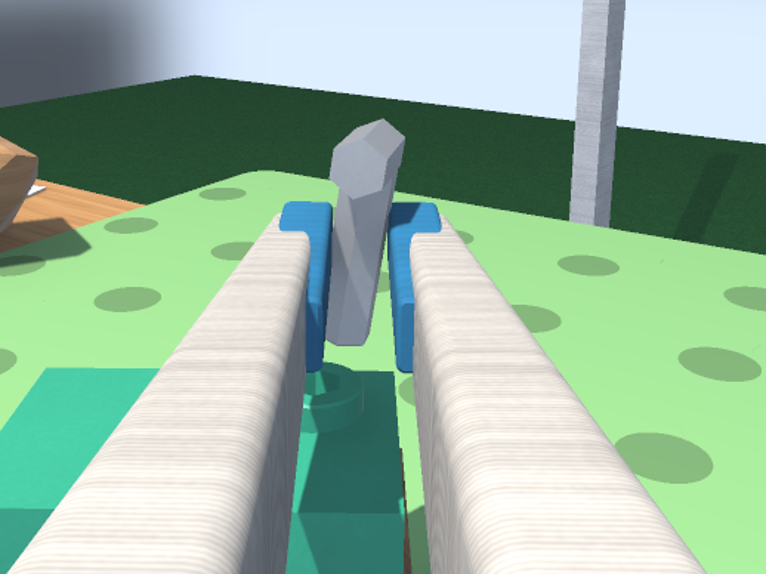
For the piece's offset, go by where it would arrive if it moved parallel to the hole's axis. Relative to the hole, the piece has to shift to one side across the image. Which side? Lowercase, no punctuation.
left

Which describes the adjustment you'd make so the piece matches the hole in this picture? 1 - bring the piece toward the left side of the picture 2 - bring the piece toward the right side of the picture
1

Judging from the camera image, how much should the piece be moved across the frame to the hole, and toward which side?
5 mm toward the left

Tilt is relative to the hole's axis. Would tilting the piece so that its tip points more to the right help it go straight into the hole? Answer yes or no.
yes

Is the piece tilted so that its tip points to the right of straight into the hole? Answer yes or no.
no

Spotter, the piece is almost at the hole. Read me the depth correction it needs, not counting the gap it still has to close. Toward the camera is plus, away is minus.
-1 mm

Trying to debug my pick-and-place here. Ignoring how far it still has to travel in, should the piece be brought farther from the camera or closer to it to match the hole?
Farther

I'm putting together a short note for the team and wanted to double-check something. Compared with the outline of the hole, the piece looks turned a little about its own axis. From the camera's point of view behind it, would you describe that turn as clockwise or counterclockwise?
Clockwise

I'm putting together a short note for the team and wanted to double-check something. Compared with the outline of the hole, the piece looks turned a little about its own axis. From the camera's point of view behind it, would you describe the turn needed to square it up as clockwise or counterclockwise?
Counterclockwise

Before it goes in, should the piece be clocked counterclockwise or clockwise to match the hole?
counterclockwise

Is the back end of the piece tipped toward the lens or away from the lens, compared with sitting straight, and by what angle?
Toward the lens, 2°

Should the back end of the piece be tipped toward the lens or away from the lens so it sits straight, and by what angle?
Away from the lens, 2°

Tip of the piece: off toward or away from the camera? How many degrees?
Away, 2°
